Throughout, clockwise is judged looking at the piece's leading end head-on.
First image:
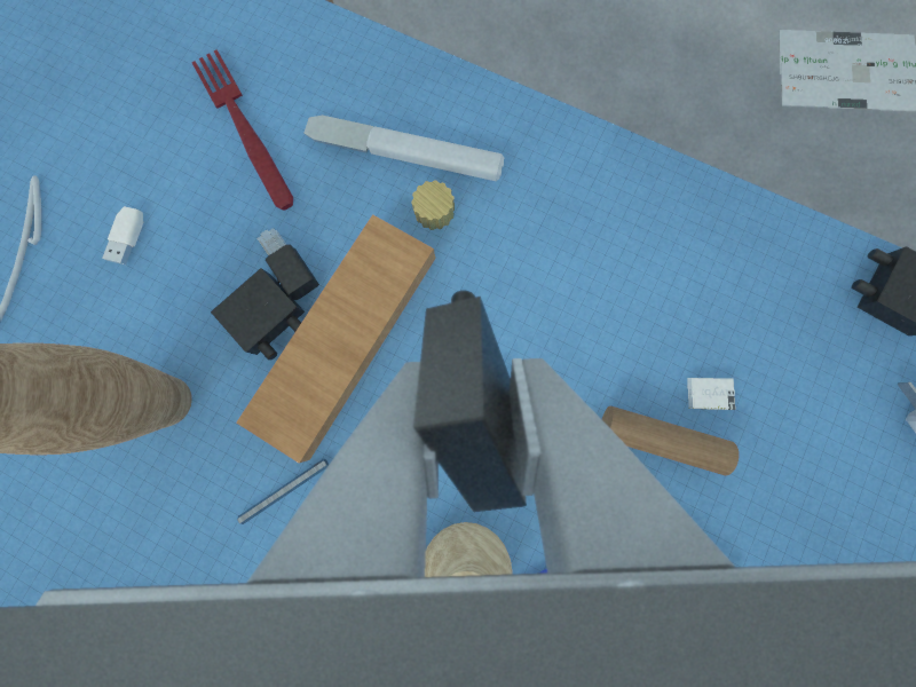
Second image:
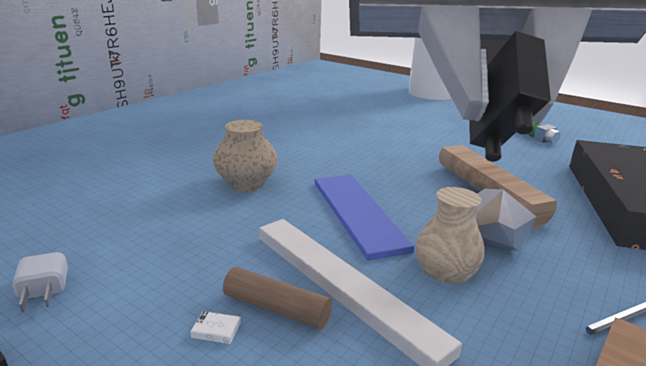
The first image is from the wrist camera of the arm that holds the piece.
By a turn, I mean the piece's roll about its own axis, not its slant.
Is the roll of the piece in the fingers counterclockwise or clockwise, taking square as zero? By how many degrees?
17° clockwise
